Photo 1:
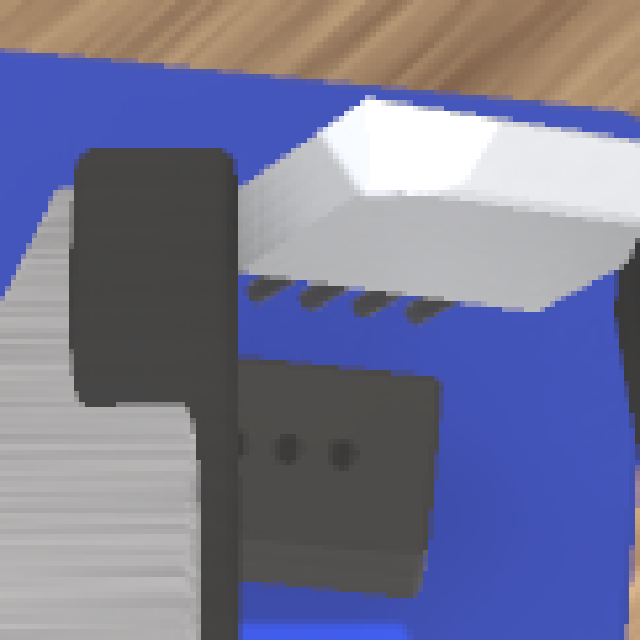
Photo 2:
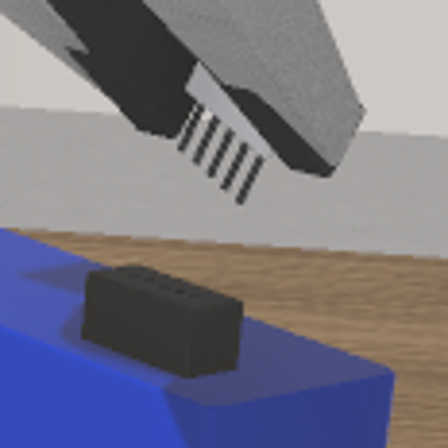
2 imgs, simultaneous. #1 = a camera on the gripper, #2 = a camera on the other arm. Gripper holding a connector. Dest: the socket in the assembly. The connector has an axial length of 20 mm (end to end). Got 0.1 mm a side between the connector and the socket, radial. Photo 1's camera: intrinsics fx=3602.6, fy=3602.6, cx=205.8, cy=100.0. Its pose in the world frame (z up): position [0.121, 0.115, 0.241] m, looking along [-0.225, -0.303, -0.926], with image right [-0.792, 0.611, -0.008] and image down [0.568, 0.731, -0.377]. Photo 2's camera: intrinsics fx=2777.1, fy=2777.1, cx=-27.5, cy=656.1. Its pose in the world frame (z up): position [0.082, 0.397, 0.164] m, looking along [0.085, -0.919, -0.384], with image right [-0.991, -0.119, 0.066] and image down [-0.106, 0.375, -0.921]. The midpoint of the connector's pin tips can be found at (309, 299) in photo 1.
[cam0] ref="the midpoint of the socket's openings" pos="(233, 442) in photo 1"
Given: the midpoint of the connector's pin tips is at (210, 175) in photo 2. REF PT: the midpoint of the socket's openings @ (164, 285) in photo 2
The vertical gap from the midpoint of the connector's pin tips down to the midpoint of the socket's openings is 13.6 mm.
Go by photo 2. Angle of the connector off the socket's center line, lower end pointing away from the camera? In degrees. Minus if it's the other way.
18

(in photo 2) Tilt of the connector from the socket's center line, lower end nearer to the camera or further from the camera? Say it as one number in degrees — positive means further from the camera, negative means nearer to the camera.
18

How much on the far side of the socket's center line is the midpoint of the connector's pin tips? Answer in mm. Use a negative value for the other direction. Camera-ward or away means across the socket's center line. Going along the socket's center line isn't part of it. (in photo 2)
0

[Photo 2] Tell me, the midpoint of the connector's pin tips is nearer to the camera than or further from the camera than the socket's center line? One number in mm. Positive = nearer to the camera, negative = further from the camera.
0

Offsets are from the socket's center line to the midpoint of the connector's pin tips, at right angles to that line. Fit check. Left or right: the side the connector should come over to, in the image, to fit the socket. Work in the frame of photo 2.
Left

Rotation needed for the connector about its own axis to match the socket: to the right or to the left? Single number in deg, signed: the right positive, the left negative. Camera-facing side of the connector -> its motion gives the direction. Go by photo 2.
-7
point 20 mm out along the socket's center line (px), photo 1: (233, 302)
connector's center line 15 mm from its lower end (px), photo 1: (473, 200)
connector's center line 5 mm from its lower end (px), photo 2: (226, 140)
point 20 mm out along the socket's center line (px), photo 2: (180, 116)
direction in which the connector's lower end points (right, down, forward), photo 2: [-0.33, 0.70, 0.63]
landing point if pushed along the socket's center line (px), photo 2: (198, 289)
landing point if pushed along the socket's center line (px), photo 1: (304, 394)

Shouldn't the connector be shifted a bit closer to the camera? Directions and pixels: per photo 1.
Yes
